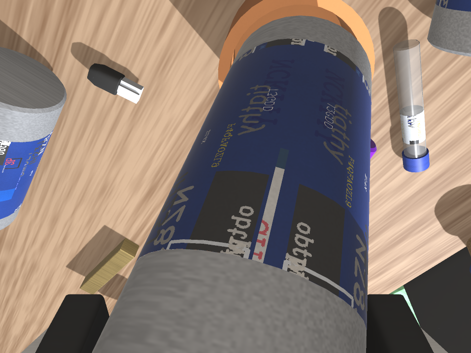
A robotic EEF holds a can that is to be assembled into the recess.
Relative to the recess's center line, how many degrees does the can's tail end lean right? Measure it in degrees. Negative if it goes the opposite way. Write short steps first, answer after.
Leading end at (299, 81)
50 mm back along its center line: (280, 156)
If it were straight, that would be at (312, 129)
The difference has a component of 38.5 px left
At about 2.77 px/mm, that's 38.5 / 2.77 = 13.9 mm
Its tail end leans asin(13.9 / 50) = 16° that way, so its leading end points right
Final answer: -16
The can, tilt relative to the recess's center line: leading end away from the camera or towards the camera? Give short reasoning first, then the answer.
Leading end at (299, 81)
50 mm back along its center line: (280, 156)
If it were straight, that would be at (312, 129)
The difference has a component of 21.6 px away from the camera
At about 2.36 px/mm, that's 21.6 / 2.36 = 9.2 mm
Its tail end leans asin(9.2 / 50) = 11° that way, so its leading end points towards the camera
Final answer: towards
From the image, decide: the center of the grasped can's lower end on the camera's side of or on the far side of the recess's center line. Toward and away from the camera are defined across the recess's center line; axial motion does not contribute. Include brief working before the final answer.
Leading end at (299, 81), recess at (294, 77)
Gap along the axis ≈ 15.0 mm
Pushed straight in, it lands at (296, 71)
Its miss has a component of 4.9 px towards the camera
Scale that way ≈ 1.89 px/mm
Offset = 4.9 / 1.89 = 2.6 mm
Final answer: camera's side
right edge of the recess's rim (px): (361, 55)
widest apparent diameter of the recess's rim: 137 px
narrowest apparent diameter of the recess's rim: 126 px
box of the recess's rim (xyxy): [229, 4, 362, 135]
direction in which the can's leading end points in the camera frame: [0.26, -0.75, 0.60]
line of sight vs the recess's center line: 19°
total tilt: 19°
